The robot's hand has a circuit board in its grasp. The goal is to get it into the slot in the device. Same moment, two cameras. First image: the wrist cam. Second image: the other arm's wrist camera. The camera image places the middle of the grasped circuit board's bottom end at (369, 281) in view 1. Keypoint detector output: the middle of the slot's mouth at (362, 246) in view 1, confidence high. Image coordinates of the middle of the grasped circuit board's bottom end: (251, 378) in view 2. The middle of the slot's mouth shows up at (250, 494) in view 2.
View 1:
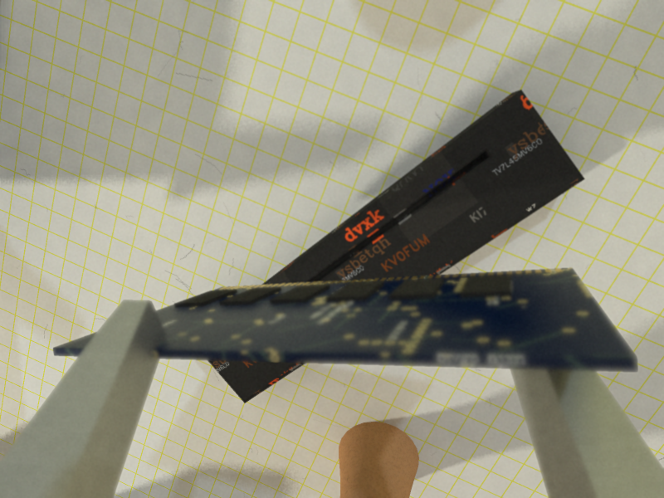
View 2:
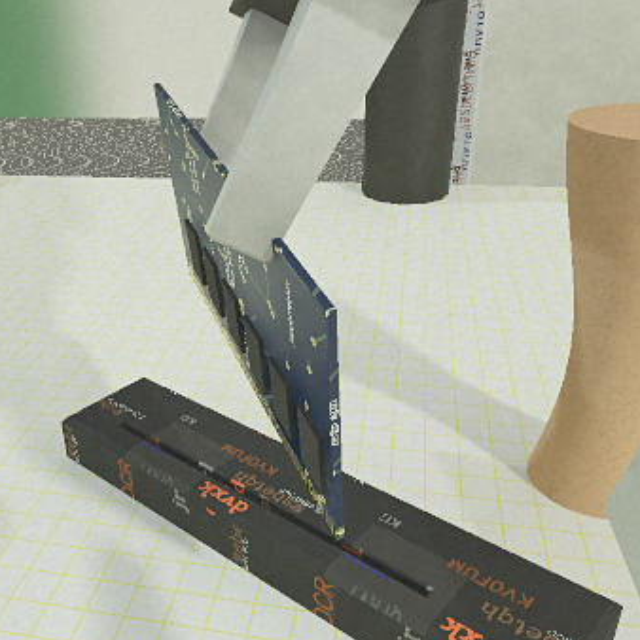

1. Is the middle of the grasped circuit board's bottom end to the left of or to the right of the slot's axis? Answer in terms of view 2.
Right
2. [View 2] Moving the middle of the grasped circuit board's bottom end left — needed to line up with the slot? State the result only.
Yes
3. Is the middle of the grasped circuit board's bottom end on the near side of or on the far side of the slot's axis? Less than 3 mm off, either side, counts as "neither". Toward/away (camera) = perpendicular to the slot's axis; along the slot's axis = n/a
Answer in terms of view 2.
Far side
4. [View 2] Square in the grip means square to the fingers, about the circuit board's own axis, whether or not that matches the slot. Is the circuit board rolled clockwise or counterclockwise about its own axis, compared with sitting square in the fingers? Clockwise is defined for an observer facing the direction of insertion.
Counterclockwise
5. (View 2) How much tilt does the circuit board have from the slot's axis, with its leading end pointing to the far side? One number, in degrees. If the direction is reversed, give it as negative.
13
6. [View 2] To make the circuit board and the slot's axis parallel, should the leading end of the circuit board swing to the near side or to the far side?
Near side
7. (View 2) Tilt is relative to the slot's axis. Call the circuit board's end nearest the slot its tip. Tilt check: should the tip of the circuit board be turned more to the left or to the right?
left
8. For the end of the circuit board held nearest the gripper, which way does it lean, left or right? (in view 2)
left
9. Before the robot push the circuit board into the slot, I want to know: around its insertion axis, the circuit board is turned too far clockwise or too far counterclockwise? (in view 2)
Too far clockwise
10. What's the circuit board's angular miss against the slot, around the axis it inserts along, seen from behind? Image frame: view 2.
29 degrees clockwise
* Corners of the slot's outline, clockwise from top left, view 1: (261, 316), (480, 155), (484, 160), (265, 320)
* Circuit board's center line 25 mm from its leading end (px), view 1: (333, 306)
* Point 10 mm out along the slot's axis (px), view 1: (358, 254)
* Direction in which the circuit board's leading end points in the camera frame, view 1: [0.38, -0.14, 0.91]
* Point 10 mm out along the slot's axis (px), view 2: (249, 460)
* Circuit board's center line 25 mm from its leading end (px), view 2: (238, 292)
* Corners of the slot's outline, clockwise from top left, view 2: (124, 428), (130, 424), (422, 584), (417, 590)
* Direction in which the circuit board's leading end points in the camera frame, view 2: [0.13, 0.75, 0.65]
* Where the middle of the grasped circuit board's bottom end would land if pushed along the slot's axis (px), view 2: (254, 480)
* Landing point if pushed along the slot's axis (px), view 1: (377, 251)
